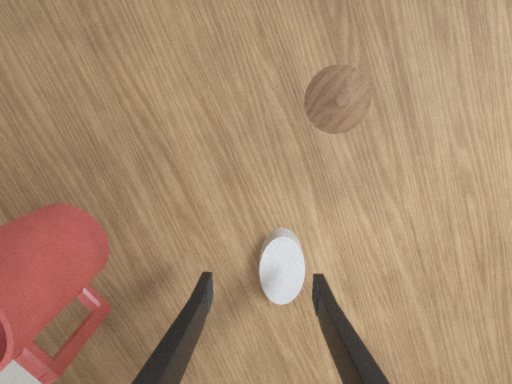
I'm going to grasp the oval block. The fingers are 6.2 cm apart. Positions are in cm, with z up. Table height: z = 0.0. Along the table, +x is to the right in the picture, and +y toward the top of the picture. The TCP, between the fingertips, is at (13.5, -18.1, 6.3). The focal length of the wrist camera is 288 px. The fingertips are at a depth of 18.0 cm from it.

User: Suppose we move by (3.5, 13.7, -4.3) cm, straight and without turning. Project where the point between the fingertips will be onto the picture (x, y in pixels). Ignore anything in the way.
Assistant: (319, 55)

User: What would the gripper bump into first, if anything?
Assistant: Nothing

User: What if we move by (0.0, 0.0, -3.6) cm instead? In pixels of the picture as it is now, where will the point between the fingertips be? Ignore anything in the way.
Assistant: (262, 256)

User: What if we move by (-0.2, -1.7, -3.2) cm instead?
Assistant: (259, 279)

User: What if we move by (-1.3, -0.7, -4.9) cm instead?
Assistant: (246, 255)

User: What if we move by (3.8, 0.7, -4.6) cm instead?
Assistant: (312, 241)

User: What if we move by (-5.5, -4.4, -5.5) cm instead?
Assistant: (198, 289)

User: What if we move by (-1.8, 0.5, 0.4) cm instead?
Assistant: (232, 281)
